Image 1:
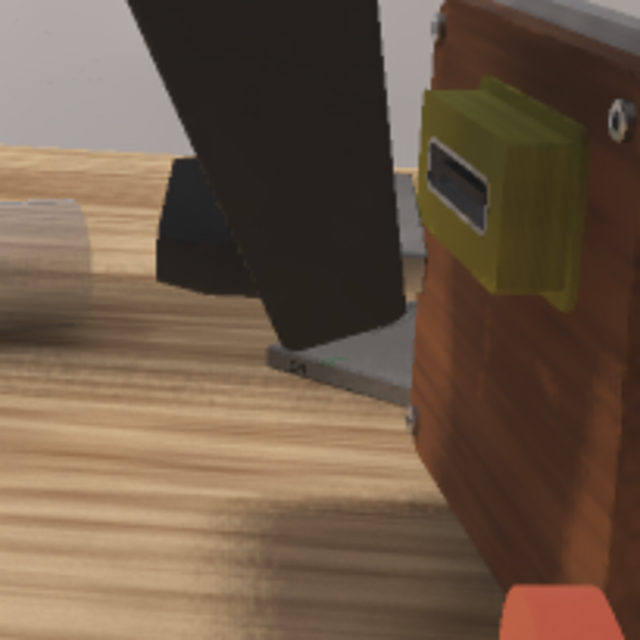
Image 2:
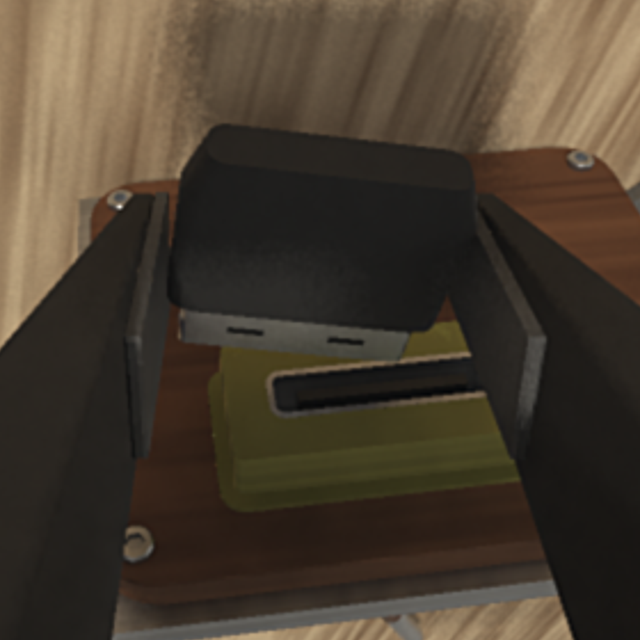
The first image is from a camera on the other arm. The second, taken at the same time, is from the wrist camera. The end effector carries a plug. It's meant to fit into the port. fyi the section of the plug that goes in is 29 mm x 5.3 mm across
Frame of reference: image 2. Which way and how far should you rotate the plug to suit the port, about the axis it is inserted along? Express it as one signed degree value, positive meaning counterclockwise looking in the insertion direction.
+7°
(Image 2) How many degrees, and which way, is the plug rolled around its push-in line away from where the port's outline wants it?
7° clockwise.
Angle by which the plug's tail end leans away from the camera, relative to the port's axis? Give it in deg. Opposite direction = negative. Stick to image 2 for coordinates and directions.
2
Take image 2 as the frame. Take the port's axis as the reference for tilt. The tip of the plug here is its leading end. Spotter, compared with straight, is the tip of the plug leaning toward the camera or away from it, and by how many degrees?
Toward the camera, 2°
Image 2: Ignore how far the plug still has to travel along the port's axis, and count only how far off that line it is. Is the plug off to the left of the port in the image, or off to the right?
It's off to the left.
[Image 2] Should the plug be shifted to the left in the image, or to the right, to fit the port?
It should be shifted to the right.
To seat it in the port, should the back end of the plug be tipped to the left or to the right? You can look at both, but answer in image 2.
left
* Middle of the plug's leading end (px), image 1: [417, 230]
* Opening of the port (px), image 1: [456, 183]
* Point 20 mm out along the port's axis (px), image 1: [302, 181]
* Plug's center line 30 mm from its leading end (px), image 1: [171, 217]
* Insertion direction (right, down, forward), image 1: [0.99, 0.01, 0.13]
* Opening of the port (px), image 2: [383, 383]
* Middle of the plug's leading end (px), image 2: [290, 337]
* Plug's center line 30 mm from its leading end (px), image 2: [340, 161]
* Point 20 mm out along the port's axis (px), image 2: [400, 283]
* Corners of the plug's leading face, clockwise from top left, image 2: [179, 311], [396, 332], [401, 364], [177, 342]
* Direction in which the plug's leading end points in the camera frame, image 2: [-0.14, 0.72, 0.68]
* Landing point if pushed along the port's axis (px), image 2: [288, 373]
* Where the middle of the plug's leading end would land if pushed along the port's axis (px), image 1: [479, 230]
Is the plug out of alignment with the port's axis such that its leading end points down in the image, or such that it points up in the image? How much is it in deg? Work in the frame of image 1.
Down, 2°
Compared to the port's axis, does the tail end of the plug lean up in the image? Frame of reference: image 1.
Yes
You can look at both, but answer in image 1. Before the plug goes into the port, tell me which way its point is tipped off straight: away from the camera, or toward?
Toward
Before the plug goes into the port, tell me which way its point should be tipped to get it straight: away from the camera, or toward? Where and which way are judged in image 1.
Away
